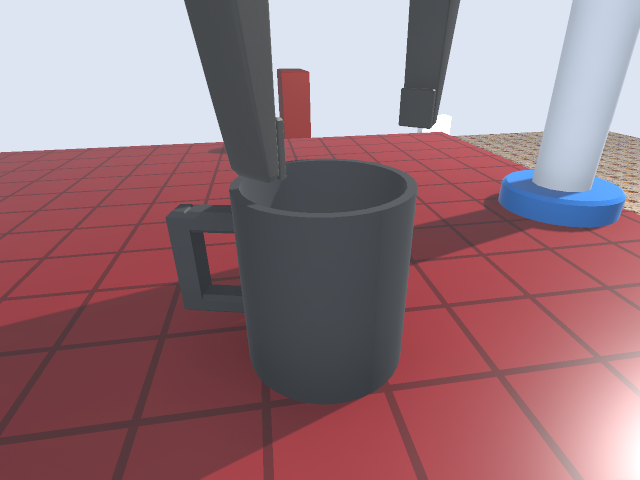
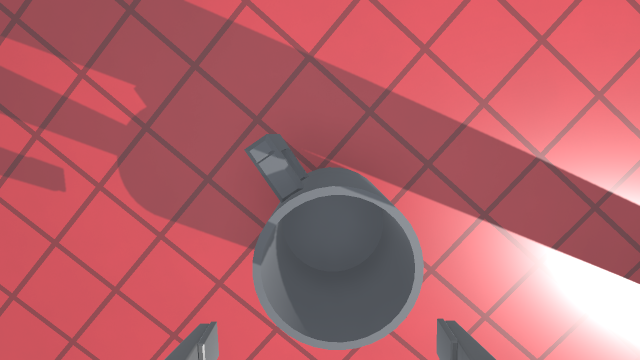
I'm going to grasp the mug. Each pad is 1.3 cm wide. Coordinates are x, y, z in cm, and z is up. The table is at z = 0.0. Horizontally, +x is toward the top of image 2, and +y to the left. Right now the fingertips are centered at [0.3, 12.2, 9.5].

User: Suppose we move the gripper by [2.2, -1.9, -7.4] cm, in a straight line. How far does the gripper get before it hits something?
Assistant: About 4.1 cm

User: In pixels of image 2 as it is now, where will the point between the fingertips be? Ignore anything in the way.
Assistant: [358, 224]

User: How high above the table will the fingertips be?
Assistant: 2.0 cm
